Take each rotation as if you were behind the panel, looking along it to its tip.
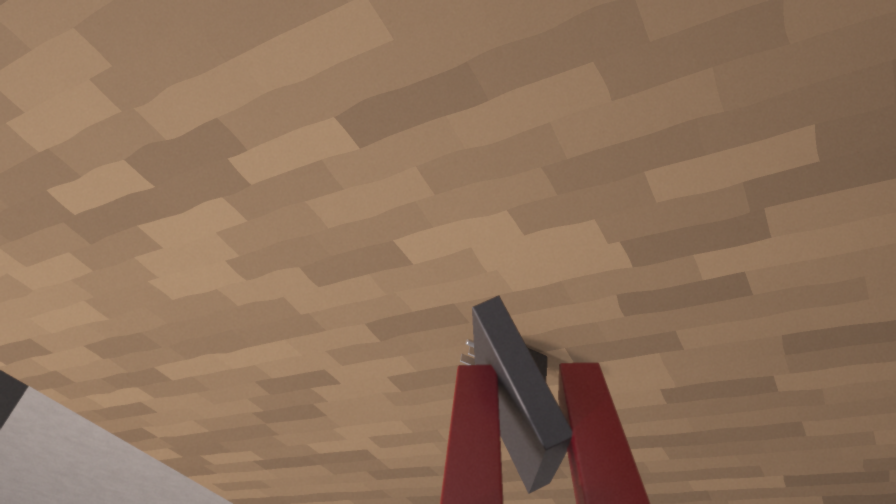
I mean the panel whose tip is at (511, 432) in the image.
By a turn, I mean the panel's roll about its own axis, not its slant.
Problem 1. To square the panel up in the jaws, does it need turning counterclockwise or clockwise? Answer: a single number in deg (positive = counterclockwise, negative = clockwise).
-24
